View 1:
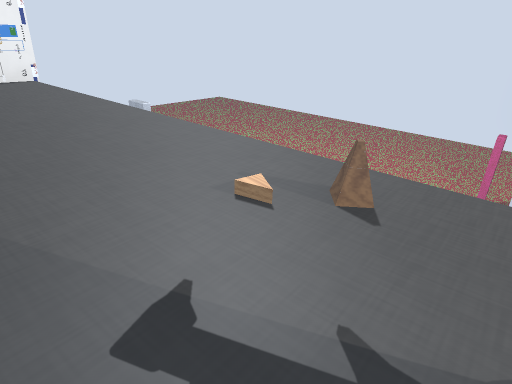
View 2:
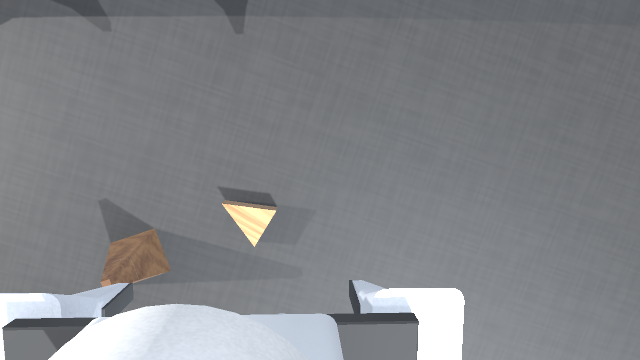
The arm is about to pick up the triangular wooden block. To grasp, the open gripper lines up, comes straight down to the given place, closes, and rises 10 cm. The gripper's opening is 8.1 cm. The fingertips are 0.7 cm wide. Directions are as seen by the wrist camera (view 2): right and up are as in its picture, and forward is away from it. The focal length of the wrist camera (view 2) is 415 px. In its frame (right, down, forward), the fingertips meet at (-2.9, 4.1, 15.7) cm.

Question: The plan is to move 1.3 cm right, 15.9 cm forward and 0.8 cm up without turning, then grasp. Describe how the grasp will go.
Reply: A finger hits the triangular wooden block on the way in.

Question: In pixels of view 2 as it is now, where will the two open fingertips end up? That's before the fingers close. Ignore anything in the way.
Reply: (244, 224) and (351, 224)

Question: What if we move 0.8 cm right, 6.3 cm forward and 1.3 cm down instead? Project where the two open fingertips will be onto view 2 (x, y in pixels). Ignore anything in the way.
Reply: (201, 284) and (354, 282)

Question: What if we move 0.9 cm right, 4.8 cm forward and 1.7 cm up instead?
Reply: (195, 229) and (360, 228)
